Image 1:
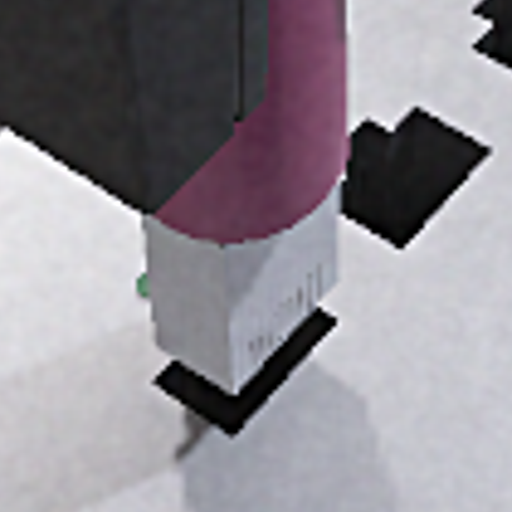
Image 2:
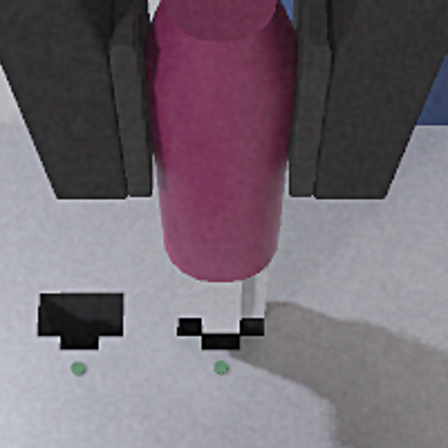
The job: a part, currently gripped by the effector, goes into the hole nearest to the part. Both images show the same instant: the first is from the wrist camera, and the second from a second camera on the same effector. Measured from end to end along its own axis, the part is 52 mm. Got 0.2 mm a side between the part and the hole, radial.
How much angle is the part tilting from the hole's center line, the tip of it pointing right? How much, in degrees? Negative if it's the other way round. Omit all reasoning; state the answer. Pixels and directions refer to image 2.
0
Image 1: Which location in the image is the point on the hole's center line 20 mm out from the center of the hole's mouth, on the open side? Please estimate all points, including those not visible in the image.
[254, 160]
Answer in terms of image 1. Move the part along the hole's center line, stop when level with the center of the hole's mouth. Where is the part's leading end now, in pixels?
[247, 352]
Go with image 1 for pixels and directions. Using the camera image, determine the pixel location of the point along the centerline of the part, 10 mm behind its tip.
[242, 215]
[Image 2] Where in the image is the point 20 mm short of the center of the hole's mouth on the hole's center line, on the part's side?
[219, 226]
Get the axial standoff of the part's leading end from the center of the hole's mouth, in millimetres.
4
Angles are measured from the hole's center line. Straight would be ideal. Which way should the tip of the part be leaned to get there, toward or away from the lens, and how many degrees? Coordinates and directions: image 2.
Toward the lens, 4°
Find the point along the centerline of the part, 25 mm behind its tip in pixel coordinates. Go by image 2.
[220, 188]
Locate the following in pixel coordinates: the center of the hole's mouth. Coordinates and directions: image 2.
[220, 313]
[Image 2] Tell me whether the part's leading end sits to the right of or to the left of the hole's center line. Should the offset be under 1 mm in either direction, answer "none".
none
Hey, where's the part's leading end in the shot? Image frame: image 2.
[221, 296]
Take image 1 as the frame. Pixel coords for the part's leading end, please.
[248, 314]
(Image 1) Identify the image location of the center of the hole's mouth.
[246, 350]
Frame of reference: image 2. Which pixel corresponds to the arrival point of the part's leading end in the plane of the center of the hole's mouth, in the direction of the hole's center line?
[221, 313]
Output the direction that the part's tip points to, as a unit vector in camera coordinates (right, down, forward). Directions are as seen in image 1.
[0.04, 0.76, 0.65]
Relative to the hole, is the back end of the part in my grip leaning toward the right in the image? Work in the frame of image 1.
No
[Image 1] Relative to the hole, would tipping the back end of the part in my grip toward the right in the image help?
Yes
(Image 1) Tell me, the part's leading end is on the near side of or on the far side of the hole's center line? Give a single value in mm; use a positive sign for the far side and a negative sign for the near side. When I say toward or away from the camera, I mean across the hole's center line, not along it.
0
